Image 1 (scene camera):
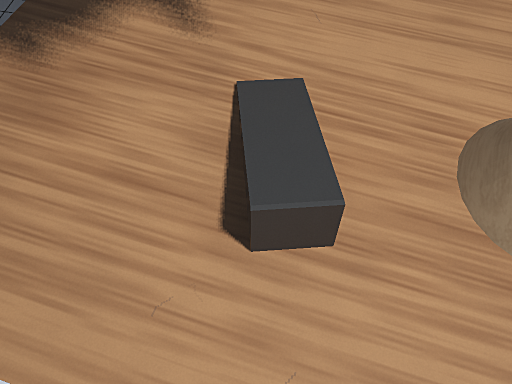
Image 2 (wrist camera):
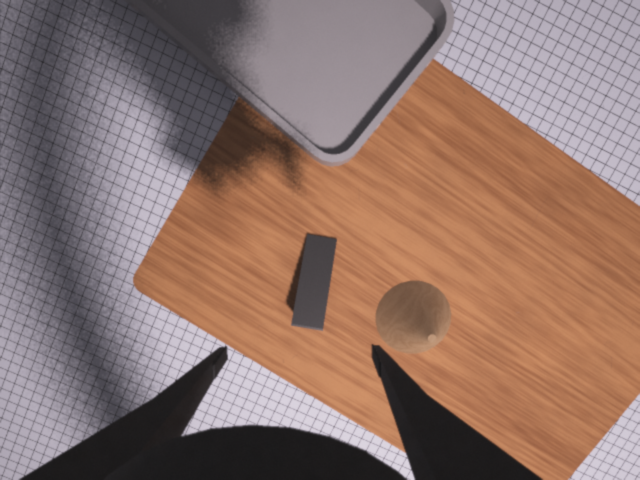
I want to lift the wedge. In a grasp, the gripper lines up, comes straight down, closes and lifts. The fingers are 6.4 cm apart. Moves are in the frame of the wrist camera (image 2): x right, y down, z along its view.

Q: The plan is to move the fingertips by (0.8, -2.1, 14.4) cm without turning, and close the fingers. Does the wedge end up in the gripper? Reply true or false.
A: true

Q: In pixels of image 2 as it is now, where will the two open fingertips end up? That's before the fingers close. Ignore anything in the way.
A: (286, 269) and (350, 268)

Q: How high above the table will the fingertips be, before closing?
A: 0.8 cm

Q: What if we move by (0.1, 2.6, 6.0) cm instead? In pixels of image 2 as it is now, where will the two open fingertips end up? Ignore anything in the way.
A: (261, 351) and (355, 349)

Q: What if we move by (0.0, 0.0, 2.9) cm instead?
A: (246, 329) and (361, 328)
